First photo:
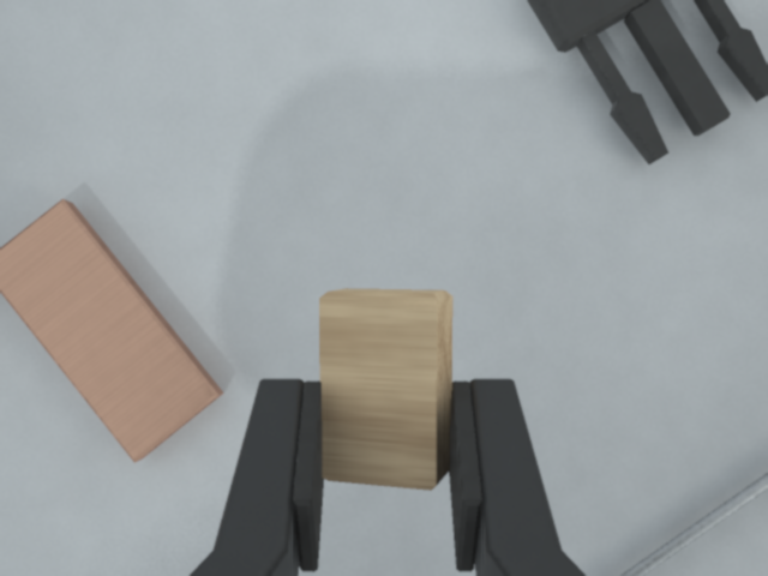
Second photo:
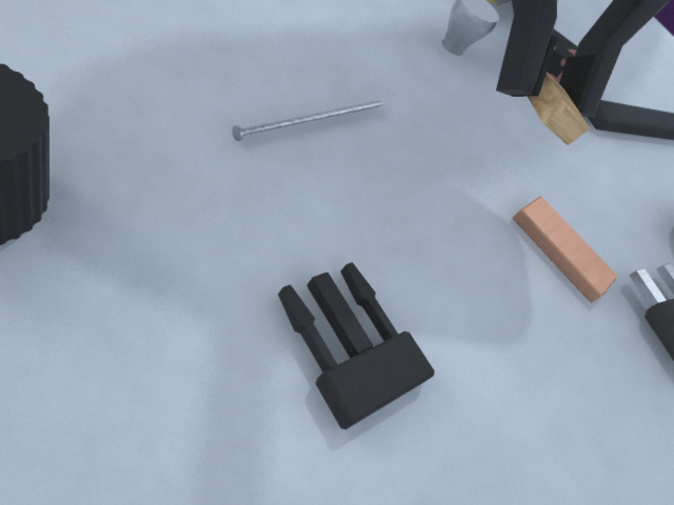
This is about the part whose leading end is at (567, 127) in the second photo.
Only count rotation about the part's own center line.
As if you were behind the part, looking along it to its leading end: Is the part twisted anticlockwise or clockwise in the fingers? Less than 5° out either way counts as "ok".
Anticlockwise
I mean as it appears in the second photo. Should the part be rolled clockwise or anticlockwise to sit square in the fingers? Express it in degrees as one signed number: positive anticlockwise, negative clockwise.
18
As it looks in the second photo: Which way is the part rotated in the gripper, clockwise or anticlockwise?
Clockwise
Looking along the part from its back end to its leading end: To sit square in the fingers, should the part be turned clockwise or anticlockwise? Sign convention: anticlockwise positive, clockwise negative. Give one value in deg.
-18
